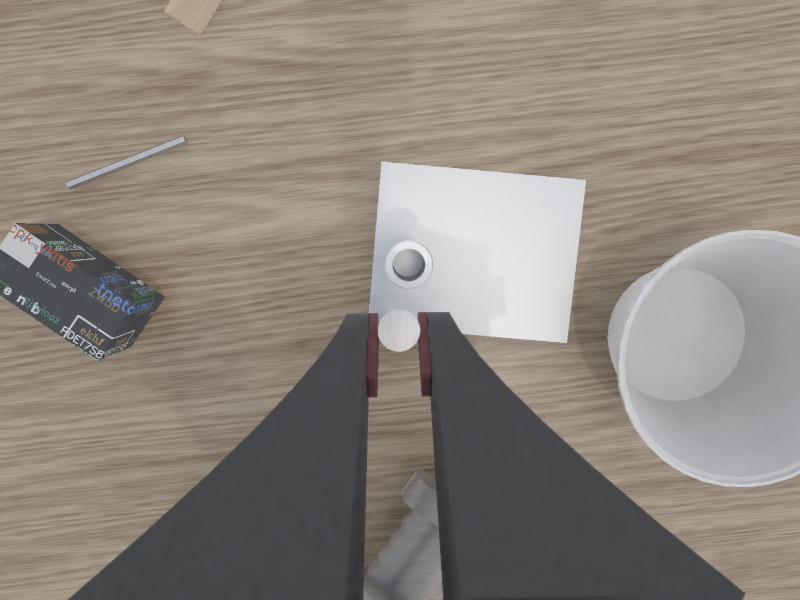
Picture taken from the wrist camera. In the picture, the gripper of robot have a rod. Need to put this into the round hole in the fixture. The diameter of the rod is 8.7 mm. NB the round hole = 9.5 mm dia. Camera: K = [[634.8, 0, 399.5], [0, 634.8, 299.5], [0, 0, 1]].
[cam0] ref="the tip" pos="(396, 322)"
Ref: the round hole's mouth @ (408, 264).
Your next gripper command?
Swing the rod's tail end 6° down in the image, pivoting on its tip. Move the rod 0.0035 m right and 0.0148 m up in the image. Then slide it straight in.
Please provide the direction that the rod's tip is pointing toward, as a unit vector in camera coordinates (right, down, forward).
[-0.02, -0.01, 1.00]
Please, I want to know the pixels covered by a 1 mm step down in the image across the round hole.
3.5
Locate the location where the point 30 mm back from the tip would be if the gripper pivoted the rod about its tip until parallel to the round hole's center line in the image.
(396, 341)
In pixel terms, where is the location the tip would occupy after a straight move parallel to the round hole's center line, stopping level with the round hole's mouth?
(396, 316)
